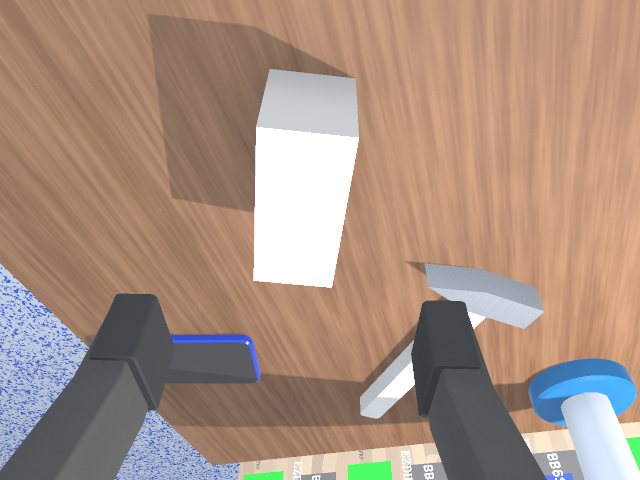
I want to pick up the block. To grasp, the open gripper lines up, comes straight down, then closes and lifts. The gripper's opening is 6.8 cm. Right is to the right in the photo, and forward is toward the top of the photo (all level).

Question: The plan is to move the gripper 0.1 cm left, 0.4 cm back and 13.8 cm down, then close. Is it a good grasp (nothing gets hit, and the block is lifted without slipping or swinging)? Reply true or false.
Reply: true

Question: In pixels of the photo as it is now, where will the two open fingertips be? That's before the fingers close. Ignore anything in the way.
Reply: (239, 98) and (380, 100)

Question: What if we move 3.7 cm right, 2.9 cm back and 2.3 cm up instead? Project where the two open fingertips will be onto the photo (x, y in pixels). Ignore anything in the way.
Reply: (299, 458) and (545, 465)

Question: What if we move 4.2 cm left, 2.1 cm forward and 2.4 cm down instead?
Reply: (26, 207) and (267, 211)

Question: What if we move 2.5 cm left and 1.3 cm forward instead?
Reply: (58, 289) and (323, 295)

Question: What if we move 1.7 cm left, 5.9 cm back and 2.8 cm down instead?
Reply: (173, 356) and (343, 360)

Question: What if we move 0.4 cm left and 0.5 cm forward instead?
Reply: (147, 312) and (402, 318)

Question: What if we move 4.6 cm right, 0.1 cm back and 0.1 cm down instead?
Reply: (333, 325) and (582, 330)
